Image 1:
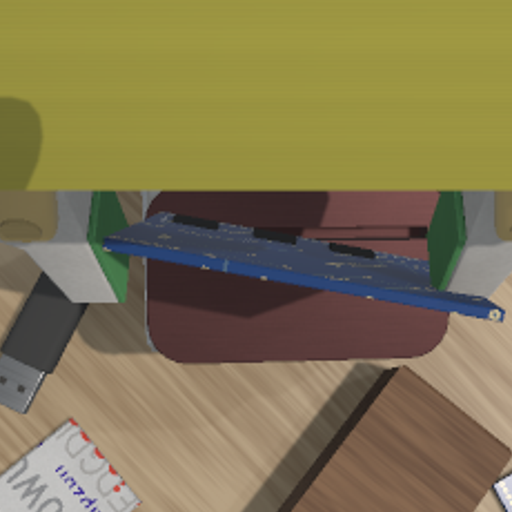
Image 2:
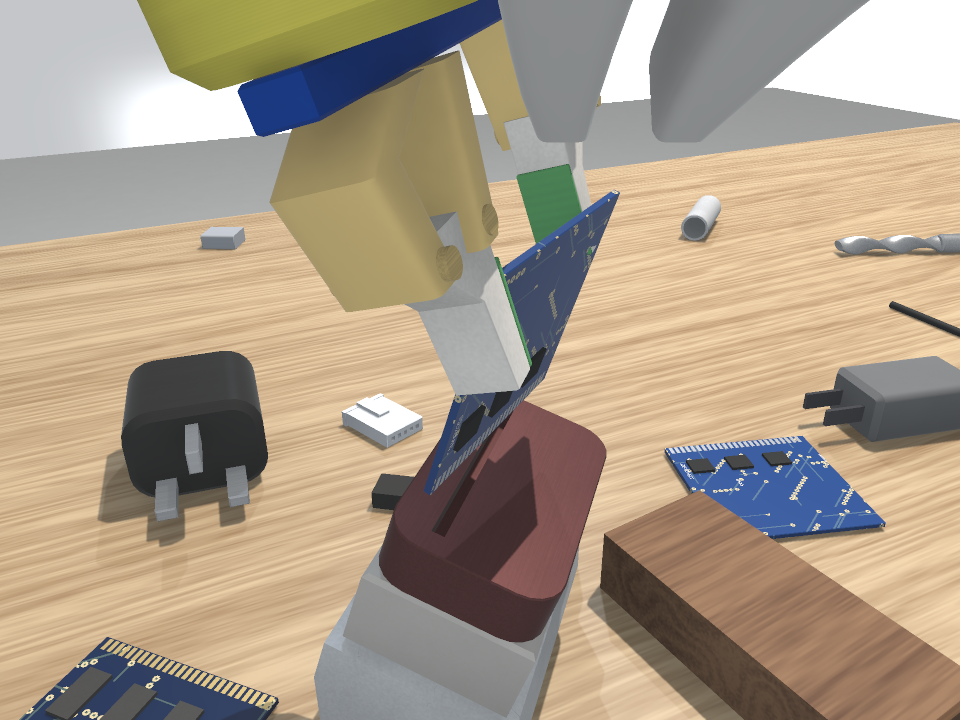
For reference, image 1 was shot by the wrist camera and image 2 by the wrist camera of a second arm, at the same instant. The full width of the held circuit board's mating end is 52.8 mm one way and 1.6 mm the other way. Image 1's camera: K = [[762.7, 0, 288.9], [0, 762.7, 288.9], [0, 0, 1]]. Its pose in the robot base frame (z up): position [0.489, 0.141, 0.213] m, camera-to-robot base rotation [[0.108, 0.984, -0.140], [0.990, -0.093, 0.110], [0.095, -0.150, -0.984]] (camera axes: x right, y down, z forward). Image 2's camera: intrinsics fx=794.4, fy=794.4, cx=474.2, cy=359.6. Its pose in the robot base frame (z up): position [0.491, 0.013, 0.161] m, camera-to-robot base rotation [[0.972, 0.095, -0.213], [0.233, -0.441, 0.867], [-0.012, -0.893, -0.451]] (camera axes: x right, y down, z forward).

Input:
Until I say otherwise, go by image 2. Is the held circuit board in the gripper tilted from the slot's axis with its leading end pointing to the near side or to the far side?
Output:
Far side
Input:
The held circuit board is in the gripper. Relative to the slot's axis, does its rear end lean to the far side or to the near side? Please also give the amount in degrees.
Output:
5° to the near side
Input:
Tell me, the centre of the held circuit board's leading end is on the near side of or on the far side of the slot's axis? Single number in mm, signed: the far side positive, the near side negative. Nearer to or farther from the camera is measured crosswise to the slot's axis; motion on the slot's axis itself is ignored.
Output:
-3
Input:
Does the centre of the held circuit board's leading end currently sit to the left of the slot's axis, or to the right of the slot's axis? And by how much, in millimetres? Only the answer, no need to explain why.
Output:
0 mm
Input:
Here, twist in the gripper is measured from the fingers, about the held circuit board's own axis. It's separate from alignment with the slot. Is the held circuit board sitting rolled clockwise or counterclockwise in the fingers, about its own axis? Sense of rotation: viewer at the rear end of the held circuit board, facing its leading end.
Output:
Clockwise
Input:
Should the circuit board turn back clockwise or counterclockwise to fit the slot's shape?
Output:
counterclockwise
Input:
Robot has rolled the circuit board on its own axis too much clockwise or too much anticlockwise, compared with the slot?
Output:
clockwise
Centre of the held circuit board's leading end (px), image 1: (295, 240)
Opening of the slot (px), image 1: (301, 234)
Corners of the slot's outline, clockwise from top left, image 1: (172, 228), (427, 225), (426, 239), (172, 242)
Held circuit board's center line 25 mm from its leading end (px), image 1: (299, 255)
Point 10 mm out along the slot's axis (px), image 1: (307, 238)
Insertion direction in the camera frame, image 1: [-0.10, -0.16, 0.98]
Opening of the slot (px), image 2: (478, 461)
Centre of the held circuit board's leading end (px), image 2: (490, 429)
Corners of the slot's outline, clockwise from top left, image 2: (504, 403), (515, 408), (444, 537), (431, 530)
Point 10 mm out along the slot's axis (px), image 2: (491, 429)
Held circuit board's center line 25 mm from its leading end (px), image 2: (523, 340)
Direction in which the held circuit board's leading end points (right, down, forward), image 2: [-0.26, 0.77, 0.58]
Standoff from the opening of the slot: 12 mm
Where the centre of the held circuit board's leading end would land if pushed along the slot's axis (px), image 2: (475, 468)
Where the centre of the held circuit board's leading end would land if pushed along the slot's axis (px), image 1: (289, 234)
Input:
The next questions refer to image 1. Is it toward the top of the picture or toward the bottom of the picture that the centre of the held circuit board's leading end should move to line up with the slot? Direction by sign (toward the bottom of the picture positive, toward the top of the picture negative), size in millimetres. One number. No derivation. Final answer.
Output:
0
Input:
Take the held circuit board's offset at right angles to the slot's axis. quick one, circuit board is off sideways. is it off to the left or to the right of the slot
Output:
to the left
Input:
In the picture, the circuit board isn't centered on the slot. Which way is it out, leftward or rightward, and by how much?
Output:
Leftward, 3 mm
